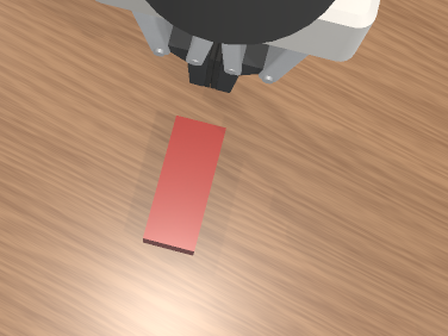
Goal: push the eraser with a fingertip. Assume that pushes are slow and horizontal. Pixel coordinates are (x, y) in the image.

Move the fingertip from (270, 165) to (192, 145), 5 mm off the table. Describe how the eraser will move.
It slides, and turns counterclockwise by about 40° (seen from above).

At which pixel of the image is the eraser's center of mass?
(184, 185)
